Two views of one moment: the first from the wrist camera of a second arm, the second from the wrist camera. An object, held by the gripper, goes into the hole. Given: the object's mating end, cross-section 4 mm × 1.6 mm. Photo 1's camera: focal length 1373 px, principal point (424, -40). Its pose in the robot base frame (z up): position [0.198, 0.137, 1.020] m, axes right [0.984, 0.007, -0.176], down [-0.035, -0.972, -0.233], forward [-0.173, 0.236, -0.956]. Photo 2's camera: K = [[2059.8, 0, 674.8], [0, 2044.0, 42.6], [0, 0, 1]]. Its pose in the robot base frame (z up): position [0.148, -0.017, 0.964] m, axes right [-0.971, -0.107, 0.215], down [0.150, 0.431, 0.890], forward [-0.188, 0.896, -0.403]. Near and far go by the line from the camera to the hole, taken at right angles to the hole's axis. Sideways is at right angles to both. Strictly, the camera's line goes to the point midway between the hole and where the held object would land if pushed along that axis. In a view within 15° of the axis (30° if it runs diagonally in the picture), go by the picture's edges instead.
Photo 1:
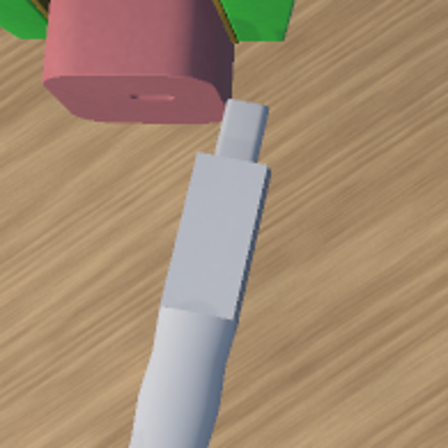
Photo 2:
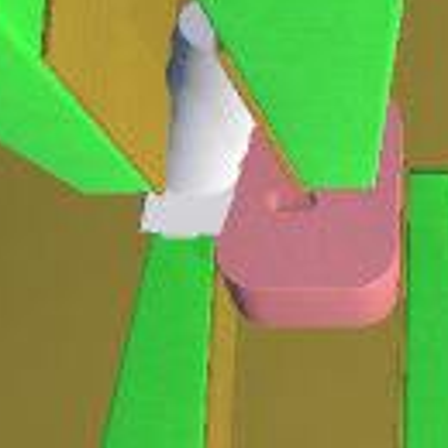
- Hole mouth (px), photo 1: (152, 97)
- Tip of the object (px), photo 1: (248, 103)
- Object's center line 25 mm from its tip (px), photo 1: (184, 380)
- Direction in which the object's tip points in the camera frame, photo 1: [0.18, -0.93, 0.33]
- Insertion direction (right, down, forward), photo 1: [0.01, -0.94, 0.34]
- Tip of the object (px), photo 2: (177, 228)
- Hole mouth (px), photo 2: (291, 201)
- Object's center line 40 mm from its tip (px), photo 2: (214, 87)
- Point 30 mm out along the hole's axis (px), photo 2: (266, 96)
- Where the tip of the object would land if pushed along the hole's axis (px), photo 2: (178, 232)
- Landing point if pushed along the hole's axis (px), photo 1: (249, 90)
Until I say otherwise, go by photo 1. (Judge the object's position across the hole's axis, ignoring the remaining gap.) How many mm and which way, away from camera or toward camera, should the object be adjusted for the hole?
4 mm away from the camera.
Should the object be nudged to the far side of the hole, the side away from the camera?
Yes
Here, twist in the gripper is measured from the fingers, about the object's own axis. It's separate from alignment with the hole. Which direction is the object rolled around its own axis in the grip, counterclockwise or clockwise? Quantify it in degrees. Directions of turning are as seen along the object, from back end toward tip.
0 deg
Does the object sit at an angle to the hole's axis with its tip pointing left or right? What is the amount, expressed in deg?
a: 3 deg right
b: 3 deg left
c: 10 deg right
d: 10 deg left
c
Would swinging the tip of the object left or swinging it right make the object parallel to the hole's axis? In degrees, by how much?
Left, 10 deg
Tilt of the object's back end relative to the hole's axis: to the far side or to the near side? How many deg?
Far side, 2 deg
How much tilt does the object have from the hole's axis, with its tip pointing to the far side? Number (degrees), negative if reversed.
-2
